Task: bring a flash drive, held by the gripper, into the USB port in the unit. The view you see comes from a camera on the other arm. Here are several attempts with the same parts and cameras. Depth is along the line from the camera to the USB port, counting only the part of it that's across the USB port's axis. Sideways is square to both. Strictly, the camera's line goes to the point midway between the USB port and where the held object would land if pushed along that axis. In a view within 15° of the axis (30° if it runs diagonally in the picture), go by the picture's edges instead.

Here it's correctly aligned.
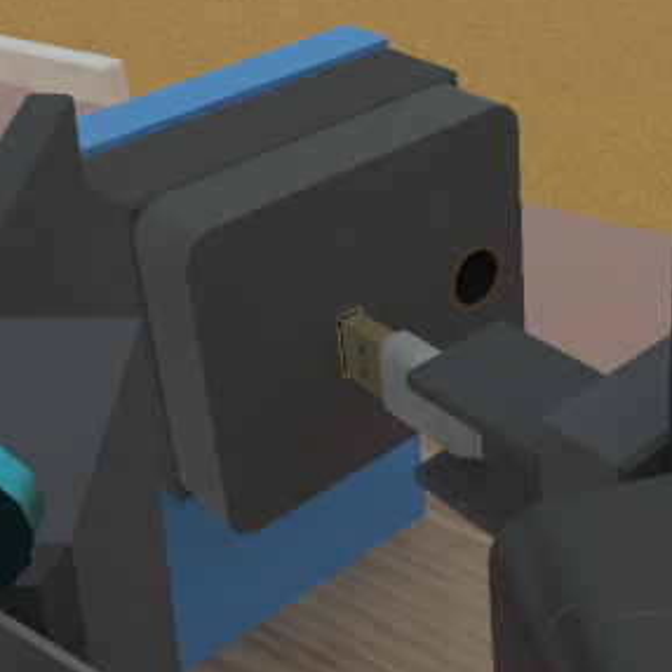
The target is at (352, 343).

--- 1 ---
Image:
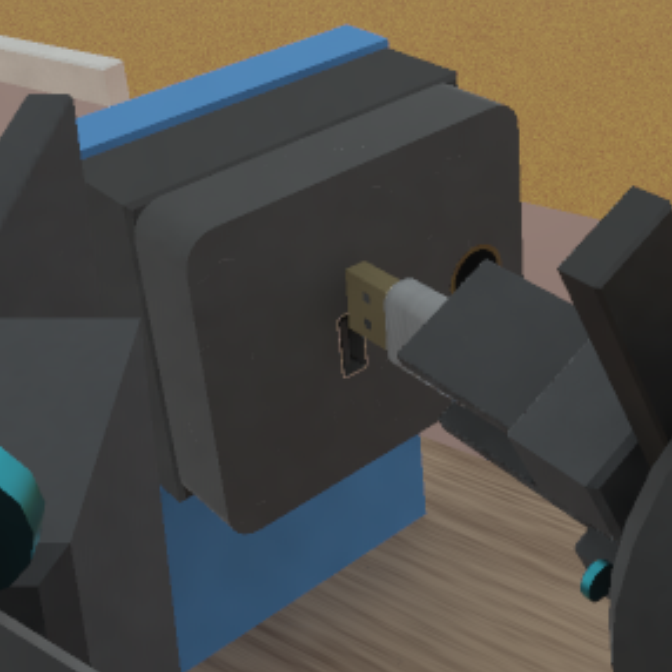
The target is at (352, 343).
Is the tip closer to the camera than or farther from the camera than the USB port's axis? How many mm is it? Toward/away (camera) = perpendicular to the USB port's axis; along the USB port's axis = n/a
Closer, 8.6 mm
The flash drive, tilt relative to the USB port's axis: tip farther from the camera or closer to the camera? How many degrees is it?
0°
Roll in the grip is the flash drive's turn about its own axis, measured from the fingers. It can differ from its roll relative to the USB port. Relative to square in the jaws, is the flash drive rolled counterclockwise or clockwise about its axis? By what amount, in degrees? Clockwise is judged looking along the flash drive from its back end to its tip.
Clockwise, 26°
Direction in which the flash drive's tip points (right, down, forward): [-0.65, -0.29, 0.70]

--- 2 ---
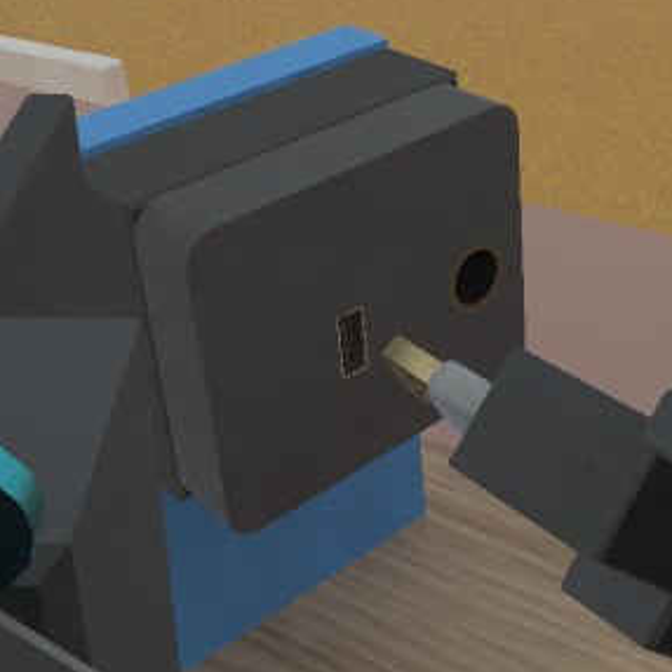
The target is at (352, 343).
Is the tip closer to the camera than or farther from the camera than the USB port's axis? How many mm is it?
Farther, 0.5 mm
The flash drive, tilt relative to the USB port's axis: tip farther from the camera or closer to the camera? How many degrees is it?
Closer, 5°
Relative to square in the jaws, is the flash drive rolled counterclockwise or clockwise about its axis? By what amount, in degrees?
Clockwise, 17°
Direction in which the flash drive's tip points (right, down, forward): [-0.68, -0.35, 0.64]

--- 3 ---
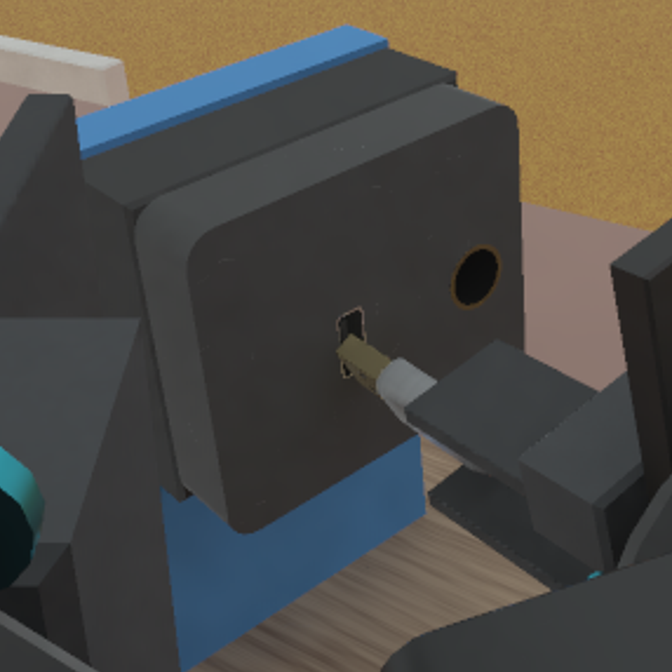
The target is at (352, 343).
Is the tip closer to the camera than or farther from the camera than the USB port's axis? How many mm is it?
Farther, 2.4 mm
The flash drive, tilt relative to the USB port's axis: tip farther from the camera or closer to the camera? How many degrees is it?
Closer, 4°
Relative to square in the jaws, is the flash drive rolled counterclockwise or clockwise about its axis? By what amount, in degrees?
Counterclockwise, 20°
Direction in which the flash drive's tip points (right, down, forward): [-0.67, -0.34, 0.66]

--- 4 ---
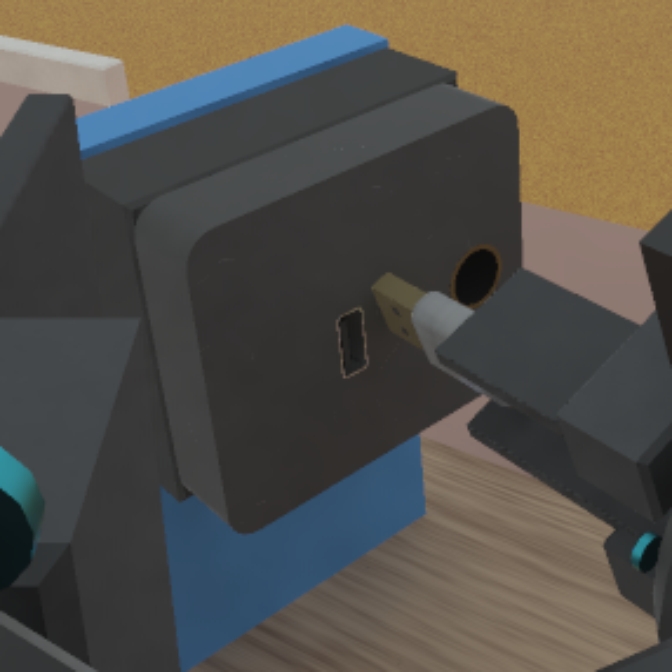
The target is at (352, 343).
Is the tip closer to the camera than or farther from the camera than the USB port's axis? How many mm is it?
Farther, 1.6 mm
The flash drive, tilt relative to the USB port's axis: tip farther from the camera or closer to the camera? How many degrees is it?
0°
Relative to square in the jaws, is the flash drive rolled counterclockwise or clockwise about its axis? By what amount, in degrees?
0°
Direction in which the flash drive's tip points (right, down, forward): [-0.65, -0.30, 0.70]

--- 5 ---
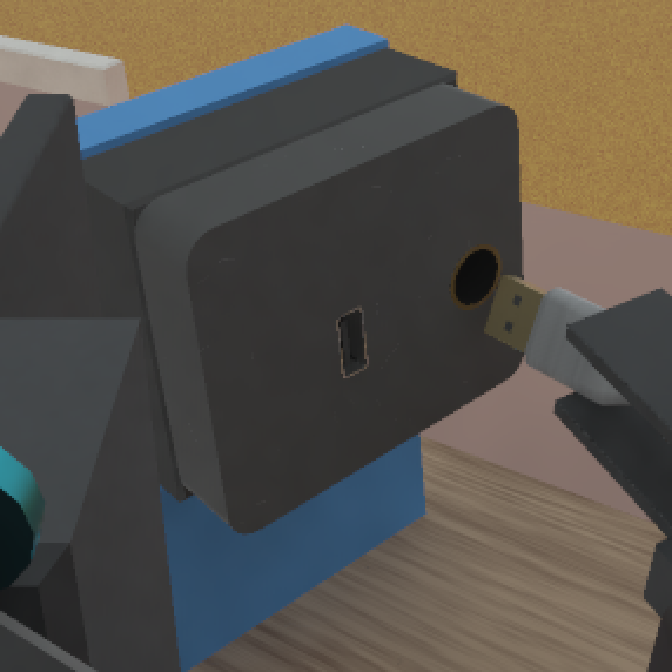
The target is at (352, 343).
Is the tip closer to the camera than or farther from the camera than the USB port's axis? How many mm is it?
Farther, 26.6 mm
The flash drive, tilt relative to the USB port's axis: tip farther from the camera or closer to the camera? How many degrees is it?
Farther, 1°
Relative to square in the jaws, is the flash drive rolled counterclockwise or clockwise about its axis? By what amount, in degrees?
Clockwise, 30°
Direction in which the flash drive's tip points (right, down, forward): [-0.64, -0.28, 0.71]

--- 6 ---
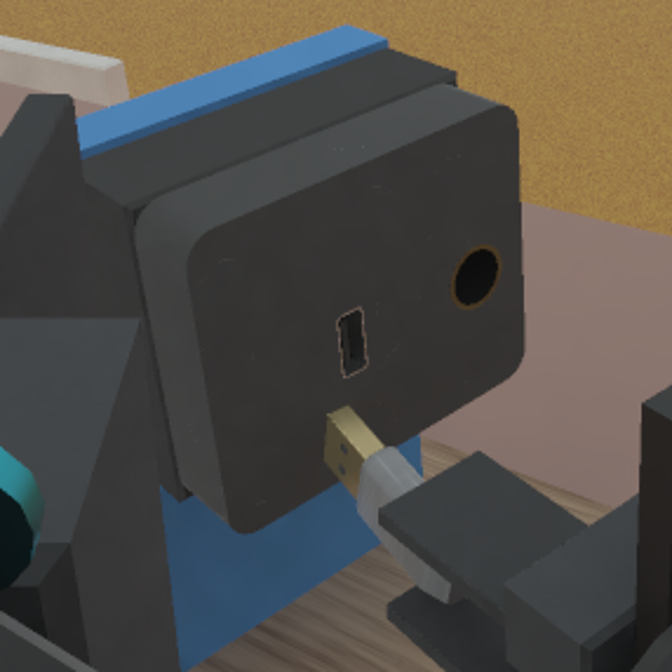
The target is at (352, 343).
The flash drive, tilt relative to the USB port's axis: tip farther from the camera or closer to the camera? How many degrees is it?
Closer, 9°
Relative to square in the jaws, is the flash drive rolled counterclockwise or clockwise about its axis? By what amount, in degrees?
Clockwise, 1°
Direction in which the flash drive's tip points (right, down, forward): [-0.58, -0.53, 0.61]

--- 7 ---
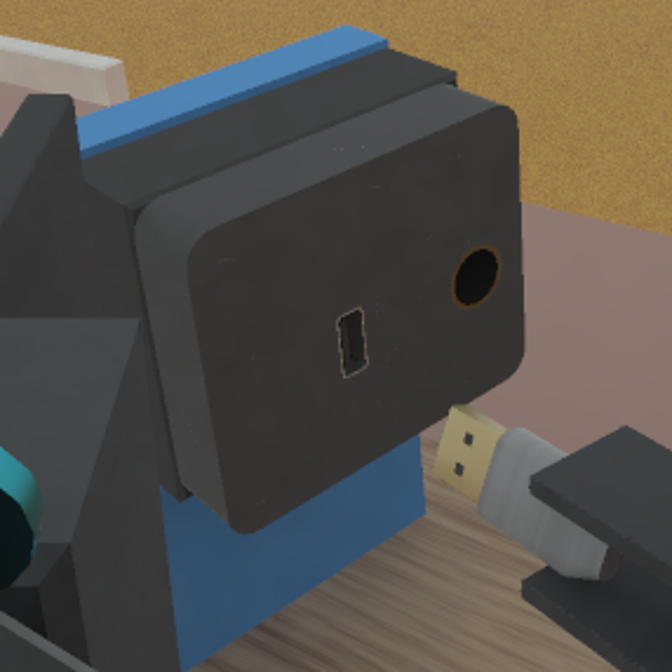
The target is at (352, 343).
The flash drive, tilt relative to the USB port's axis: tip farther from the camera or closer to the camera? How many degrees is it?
0°
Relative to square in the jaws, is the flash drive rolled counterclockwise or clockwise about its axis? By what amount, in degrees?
Clockwise, 20°
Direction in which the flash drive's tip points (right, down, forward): [-0.65, -0.29, 0.70]
